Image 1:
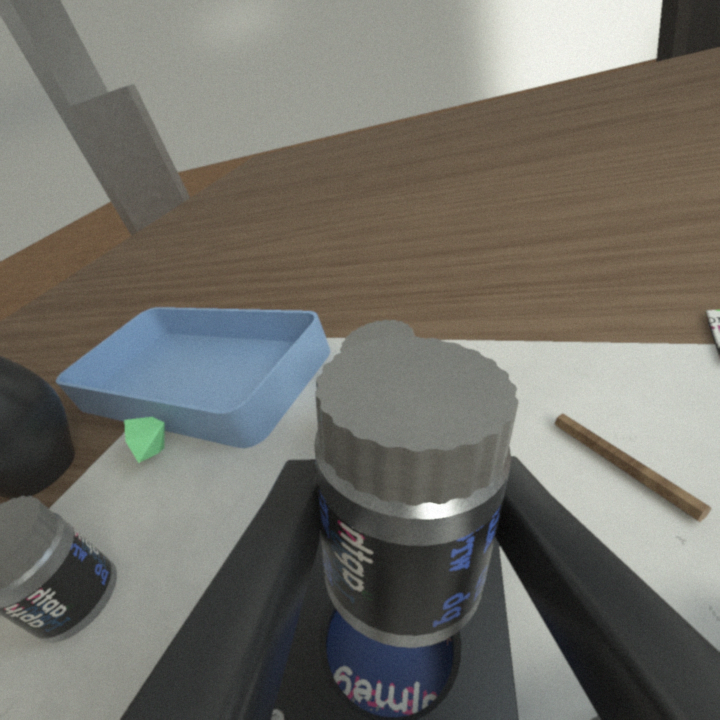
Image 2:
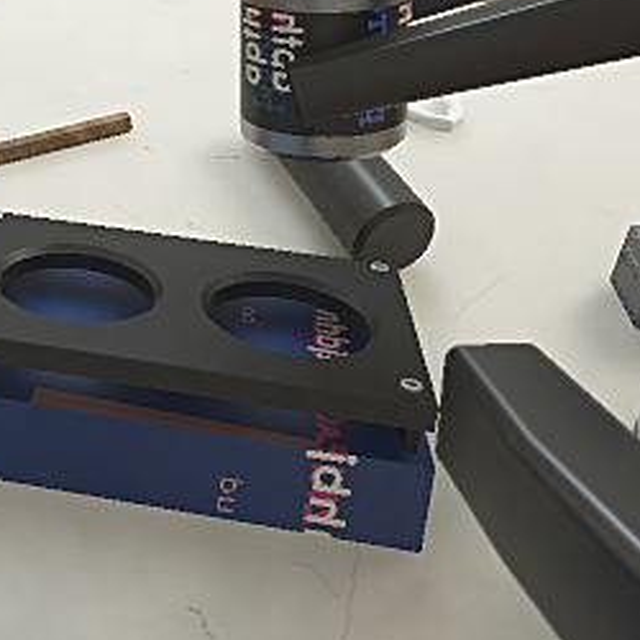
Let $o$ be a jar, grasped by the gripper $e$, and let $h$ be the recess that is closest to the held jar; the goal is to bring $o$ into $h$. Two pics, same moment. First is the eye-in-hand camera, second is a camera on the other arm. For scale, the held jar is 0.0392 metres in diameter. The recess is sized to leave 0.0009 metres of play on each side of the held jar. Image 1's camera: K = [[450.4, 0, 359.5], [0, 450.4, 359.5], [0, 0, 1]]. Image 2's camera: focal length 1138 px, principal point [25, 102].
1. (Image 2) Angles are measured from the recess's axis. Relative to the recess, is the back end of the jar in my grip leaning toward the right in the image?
No
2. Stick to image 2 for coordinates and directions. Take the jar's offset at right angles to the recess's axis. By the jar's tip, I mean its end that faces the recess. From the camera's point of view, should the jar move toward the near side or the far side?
Toward the near side.
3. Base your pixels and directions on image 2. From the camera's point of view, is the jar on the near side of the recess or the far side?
The far side.
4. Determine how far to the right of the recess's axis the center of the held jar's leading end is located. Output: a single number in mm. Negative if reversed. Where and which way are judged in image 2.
1.3
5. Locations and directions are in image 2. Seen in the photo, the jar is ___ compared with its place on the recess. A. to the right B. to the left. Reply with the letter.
A
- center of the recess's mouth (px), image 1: [389, 635]
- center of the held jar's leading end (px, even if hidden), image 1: [402, 569]
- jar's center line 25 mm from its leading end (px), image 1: [406, 500]
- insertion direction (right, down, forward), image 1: [0.01, 0.78, 0.62]
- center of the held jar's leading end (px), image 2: [321, 136]
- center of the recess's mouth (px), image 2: [289, 310]
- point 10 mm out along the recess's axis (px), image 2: [294, 275]
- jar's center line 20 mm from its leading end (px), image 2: [323, 57]
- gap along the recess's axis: 46.7 mm
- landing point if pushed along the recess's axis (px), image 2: [294, 308]
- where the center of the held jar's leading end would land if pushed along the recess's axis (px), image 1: [395, 641]
